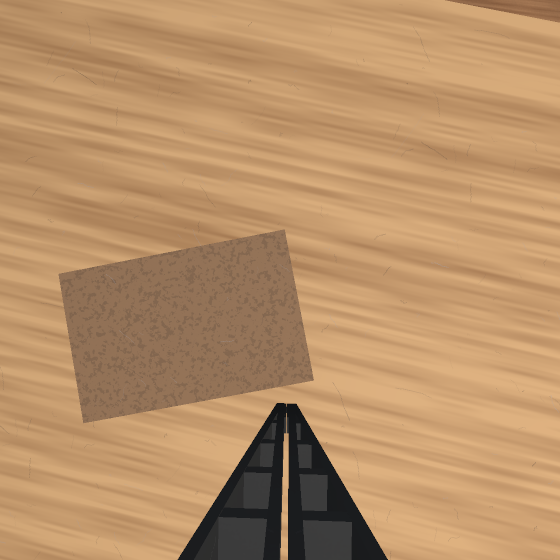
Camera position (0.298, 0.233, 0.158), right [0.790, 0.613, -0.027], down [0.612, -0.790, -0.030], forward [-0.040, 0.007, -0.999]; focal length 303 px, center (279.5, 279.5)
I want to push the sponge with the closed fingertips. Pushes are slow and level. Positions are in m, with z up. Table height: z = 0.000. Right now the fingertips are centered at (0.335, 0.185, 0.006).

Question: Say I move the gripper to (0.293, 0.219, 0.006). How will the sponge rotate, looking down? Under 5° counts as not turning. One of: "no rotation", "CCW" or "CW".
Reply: CCW
